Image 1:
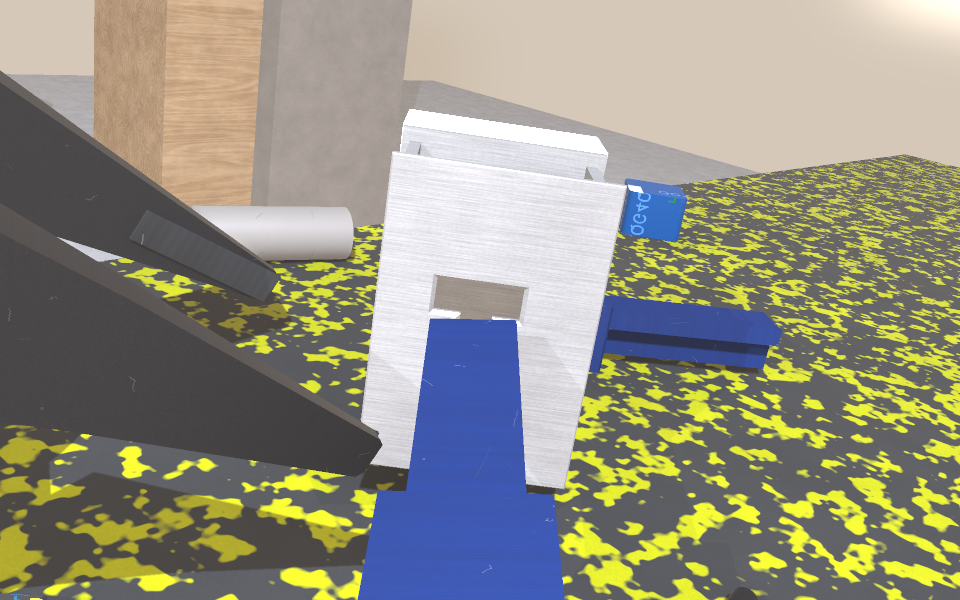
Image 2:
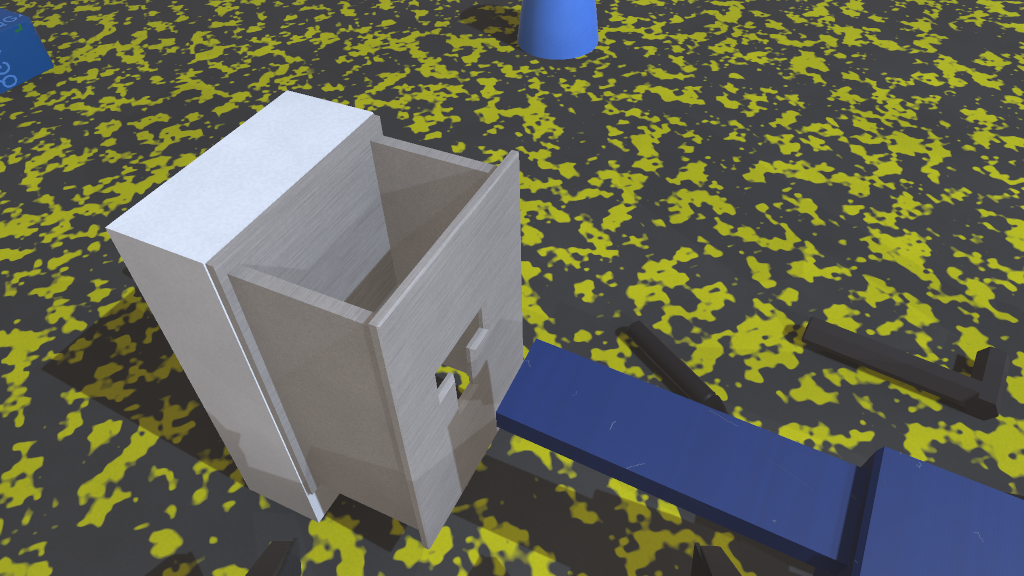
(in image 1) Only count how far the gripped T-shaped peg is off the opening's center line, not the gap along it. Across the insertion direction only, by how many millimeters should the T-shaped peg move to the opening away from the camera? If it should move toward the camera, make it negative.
-2.9 mm

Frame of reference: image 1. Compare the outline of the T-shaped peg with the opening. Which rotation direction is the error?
Counterclockwise

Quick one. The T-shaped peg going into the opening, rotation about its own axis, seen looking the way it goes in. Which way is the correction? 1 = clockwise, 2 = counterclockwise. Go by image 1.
1

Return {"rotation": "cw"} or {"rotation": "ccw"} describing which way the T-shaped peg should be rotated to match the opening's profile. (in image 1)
{"rotation": "cw"}

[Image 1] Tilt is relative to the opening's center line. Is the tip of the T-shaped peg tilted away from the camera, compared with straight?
No

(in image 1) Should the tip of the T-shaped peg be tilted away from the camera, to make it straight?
Yes

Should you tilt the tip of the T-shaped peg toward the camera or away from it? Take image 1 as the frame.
away
